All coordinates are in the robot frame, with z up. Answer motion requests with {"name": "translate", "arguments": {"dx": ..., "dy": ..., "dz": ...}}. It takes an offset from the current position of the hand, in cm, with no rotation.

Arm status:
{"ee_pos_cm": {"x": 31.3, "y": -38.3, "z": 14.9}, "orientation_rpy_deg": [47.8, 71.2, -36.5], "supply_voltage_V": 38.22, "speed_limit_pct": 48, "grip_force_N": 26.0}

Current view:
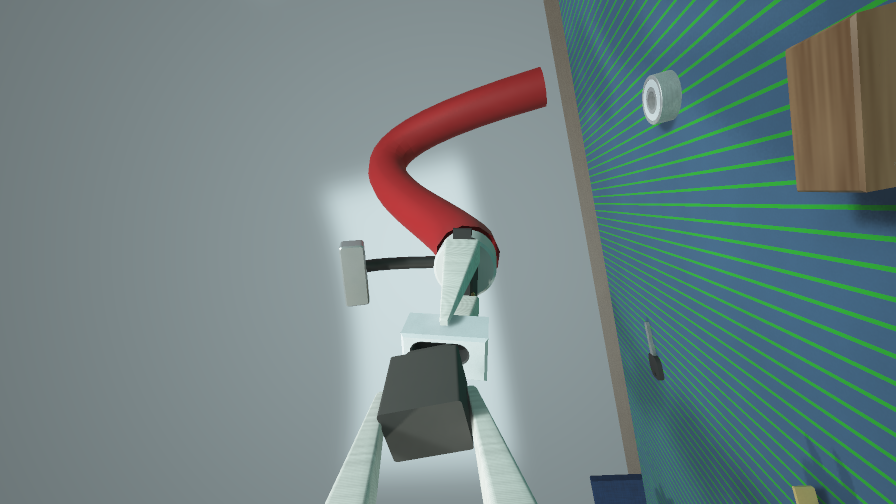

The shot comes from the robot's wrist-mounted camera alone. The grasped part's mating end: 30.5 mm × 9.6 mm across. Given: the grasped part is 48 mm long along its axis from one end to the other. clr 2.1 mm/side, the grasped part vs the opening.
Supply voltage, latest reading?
38.22 V
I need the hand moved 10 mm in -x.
{"name": "translate", "arguments": {"dx": -1.0, "dy": 0.0, "dz": 0.0}}
